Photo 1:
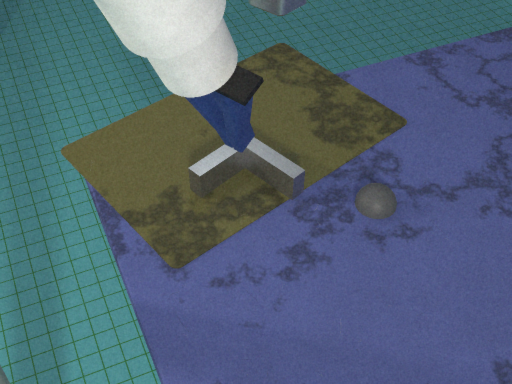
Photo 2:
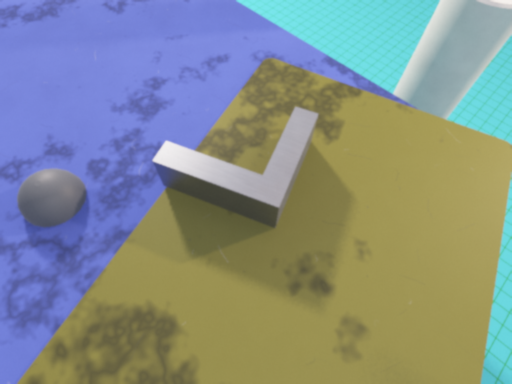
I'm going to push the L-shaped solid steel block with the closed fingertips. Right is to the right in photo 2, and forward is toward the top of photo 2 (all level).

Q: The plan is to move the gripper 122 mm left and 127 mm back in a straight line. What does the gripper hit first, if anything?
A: Nothing
